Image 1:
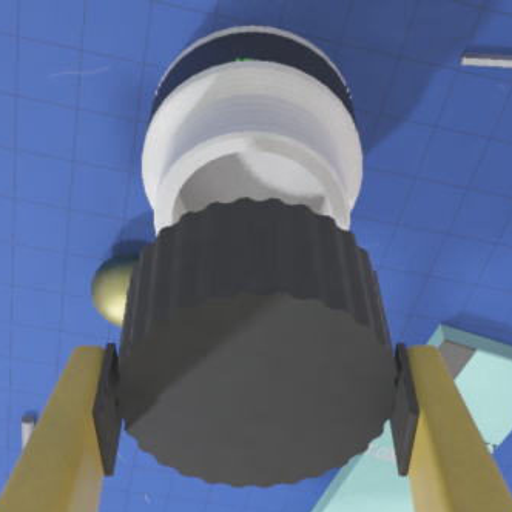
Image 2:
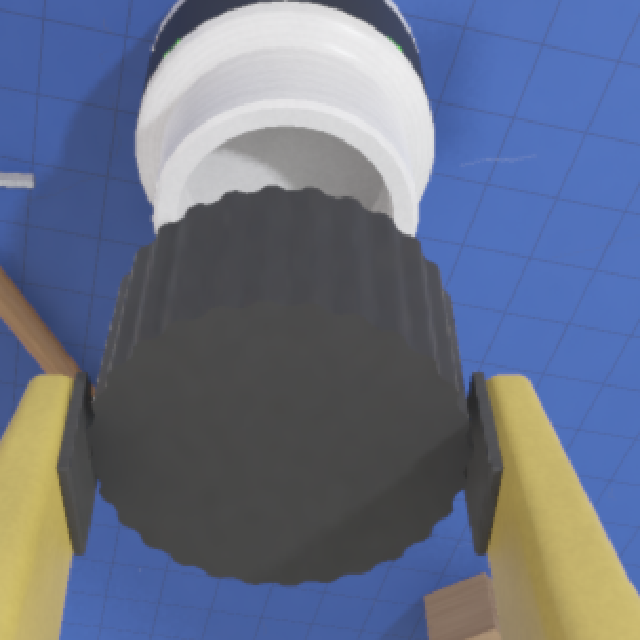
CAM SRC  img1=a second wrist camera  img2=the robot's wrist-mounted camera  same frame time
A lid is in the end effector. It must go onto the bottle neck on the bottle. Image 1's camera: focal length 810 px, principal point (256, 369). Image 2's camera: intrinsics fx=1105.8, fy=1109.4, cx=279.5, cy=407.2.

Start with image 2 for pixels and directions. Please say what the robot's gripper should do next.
Tilt the lid's tail end 2 degrees to the far side, pivoting on its leading end. Then push it straight on.
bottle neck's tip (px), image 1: (252, 224)
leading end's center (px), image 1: (253, 304)
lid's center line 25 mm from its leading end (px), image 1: (256, 397)
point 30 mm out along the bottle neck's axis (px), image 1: (251, 308)
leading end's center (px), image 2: (283, 335)
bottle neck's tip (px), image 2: (285, 224)
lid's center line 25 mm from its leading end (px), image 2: (278, 453)
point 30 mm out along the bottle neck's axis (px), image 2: (286, 340)
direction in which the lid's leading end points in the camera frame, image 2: [0.03, -0.65, 0.76]
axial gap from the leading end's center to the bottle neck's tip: 28.9 mm
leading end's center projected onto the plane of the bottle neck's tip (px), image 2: (283, 224)
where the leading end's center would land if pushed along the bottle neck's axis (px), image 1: (253, 224)
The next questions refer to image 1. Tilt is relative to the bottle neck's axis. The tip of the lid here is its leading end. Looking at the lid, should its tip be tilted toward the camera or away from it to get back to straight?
away
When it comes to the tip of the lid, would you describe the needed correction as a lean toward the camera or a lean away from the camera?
Away
